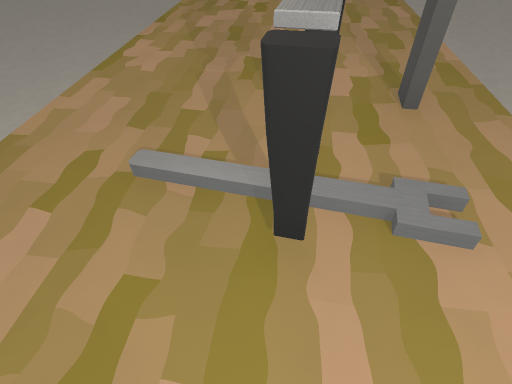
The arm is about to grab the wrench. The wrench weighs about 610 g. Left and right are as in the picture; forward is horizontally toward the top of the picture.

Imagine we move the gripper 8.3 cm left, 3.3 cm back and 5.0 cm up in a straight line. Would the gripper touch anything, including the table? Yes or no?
No
